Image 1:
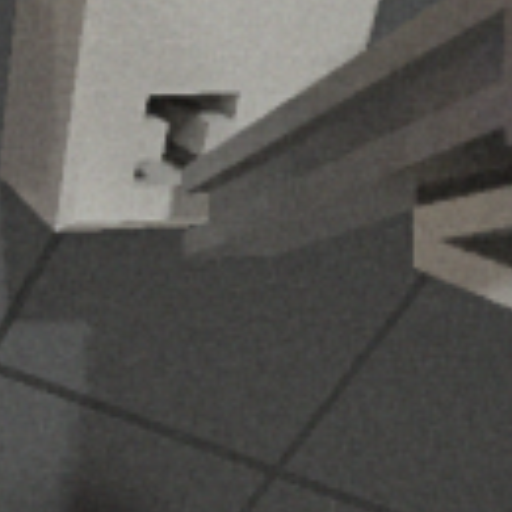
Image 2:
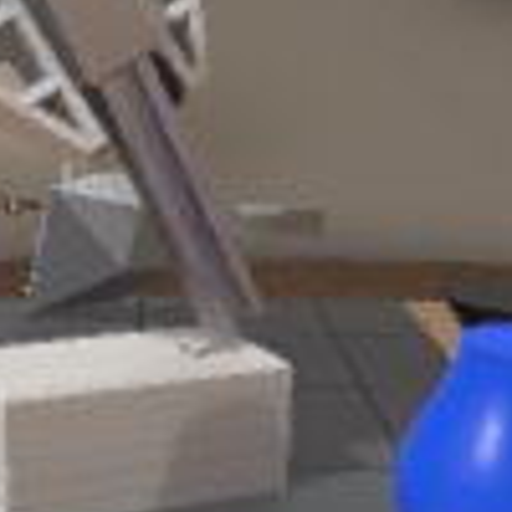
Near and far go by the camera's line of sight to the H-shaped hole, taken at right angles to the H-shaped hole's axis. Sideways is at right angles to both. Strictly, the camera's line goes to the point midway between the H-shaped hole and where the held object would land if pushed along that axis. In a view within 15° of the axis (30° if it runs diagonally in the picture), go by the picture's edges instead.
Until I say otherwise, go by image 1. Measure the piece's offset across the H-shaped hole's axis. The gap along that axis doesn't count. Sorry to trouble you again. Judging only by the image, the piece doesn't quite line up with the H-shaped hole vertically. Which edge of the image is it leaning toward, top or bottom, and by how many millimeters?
Bottom, 3.9 mm
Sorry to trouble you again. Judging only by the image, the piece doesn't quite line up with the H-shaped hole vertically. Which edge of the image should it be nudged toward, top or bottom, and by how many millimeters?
Top, 3.9 mm
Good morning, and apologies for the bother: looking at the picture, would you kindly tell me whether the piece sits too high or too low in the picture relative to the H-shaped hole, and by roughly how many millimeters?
Too low, by 3.9 mm
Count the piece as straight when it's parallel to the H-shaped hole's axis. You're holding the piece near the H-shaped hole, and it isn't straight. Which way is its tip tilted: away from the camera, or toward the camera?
away
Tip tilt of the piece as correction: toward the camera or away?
As correction, the tip should be tilted 21° toward the camera.
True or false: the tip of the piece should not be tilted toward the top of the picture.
False
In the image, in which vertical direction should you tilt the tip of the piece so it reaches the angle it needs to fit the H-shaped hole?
Up
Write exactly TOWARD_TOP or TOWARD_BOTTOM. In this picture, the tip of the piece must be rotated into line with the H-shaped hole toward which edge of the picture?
TOWARD_TOP
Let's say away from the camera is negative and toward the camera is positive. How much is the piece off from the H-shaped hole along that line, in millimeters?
-6.9 mm
